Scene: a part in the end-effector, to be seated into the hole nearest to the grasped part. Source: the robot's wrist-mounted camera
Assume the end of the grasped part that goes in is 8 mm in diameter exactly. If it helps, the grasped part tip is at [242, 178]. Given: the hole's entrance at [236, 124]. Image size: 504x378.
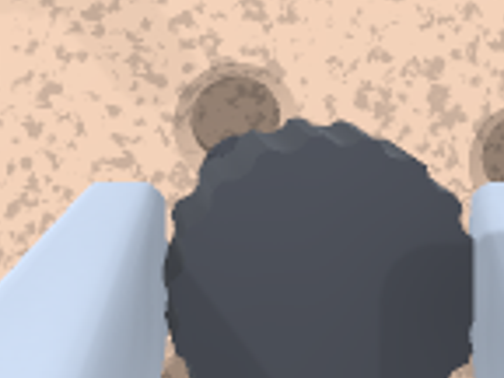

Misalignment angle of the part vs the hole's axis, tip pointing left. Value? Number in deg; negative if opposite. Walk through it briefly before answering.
Tip at [242, 178]
30 mm back along its center line: [307, 266]
If it were straight, that would be at [260, 321]
The difference has a component of 54.1 px right
At about 15.52 px/mm, that's 54.1 / 15.52 = 3.5 mm
Its rear end leans asin(3.5 / 30) = 7° that way, so its tip points left
Final answer: 7

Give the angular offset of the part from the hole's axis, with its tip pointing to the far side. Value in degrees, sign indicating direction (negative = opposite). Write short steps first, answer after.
Tip at [242, 178]
30 mm back along its center line: [307, 266]
If it were straight, that would be at [260, 321]
The difference has a component of 45.8 px to the near side
At about 14.88 px/mm, that's 45.8 / 14.88 = 3.1 mm
Its rear end leans asin(3.1 / 30) = 6° that way, so its tip points to the far side
Final answer: 6

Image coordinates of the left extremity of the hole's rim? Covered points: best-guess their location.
[191, 130]

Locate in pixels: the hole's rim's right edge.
[281, 118]

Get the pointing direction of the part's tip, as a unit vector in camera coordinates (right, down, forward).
[-0.20, 0.01, 0.98]

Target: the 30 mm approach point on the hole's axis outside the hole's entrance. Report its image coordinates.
[249, 229]

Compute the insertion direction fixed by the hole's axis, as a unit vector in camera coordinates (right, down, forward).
[-0.09, -0.10, 0.99]

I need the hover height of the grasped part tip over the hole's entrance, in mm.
16.2 mm

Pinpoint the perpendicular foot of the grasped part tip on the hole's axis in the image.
[242, 174]

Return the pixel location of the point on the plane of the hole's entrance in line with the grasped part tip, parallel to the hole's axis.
[235, 127]

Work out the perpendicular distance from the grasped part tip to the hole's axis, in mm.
0.4 mm
